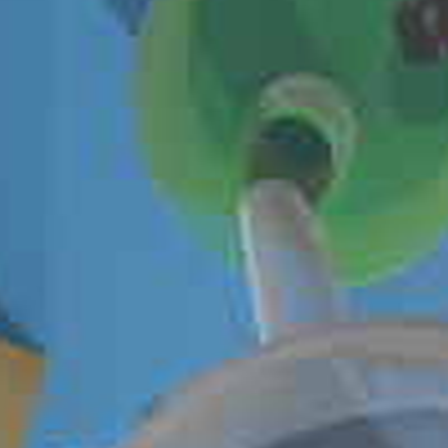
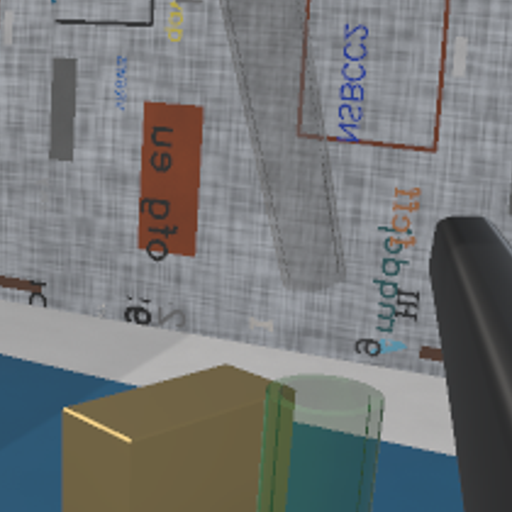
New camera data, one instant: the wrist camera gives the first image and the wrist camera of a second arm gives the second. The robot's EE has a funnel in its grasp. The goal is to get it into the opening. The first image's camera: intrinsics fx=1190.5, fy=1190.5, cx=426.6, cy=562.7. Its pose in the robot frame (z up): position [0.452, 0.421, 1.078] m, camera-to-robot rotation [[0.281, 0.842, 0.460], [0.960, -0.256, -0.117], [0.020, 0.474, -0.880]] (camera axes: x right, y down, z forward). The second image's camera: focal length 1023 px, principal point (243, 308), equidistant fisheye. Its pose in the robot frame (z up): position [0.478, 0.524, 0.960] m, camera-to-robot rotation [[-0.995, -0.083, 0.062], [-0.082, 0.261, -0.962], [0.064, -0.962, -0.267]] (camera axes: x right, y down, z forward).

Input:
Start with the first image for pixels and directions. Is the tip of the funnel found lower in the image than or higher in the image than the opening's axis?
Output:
Lower

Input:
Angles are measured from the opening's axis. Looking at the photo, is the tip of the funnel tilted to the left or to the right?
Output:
To the left.

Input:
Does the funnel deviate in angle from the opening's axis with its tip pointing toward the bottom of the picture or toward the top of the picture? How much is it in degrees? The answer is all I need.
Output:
Up, 11 deg

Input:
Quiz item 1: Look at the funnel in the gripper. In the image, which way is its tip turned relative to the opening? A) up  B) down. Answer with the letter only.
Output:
A

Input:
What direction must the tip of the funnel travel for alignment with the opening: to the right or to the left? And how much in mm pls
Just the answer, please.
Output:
Right, 0.9 mm
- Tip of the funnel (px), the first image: (272, 211)
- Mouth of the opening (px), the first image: (288, 164)
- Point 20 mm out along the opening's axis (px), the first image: (274, 194)
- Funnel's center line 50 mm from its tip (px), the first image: (335, 437)
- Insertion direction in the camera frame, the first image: [-0.02, -0.47, 0.88]
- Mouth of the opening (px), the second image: (325, 394)
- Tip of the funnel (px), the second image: (314, 279)
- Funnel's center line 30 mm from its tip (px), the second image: (271, 46)
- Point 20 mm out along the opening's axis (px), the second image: (339, 243)
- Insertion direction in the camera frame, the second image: [-0.06, 0.96, 0.27]
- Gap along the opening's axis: 14.7 mm
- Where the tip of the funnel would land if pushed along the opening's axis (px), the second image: (305, 388)
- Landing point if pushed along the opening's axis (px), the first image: (283, 187)

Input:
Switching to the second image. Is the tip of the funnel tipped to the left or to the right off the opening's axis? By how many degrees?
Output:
Right, 14 deg

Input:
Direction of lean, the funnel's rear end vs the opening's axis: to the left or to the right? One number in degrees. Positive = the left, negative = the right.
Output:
14
